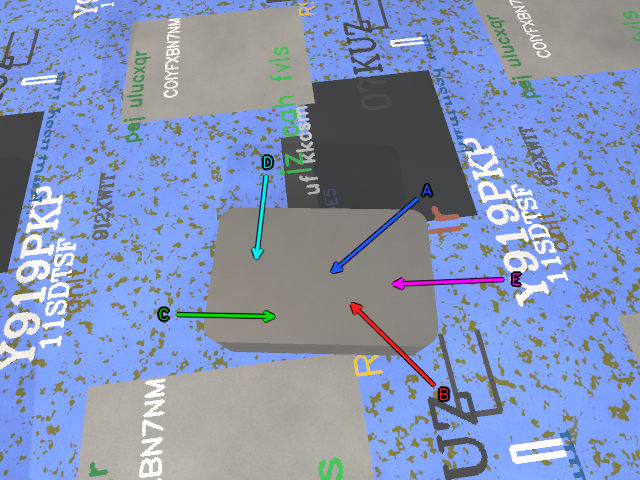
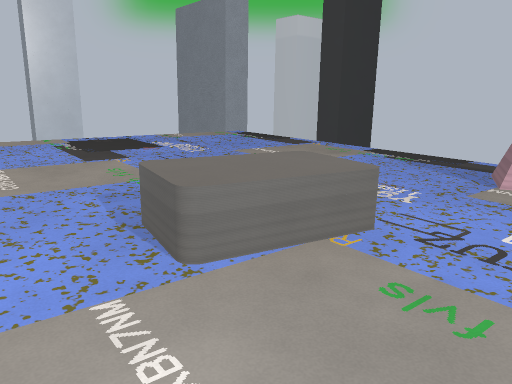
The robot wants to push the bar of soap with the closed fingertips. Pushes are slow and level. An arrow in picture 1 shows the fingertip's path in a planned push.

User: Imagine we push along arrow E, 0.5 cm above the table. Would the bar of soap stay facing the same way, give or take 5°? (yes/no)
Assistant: yes
